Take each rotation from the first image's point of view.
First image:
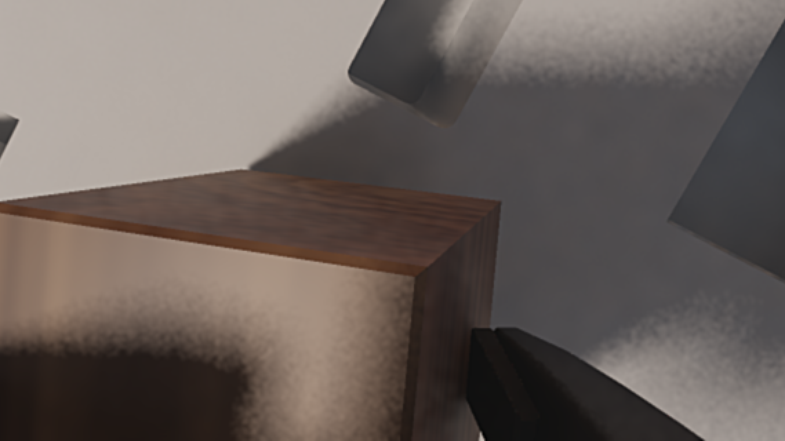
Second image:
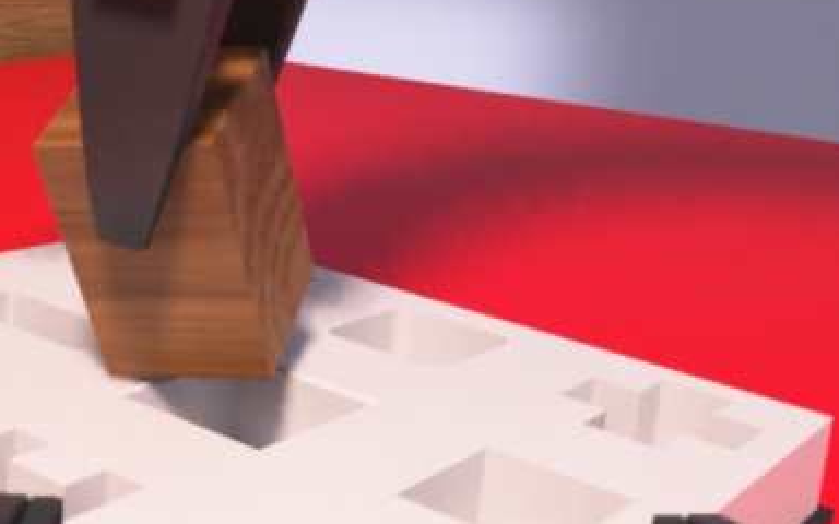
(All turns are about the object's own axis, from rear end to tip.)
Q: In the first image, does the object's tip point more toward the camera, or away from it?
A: away
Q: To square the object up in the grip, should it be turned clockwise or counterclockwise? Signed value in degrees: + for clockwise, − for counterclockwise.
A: -3
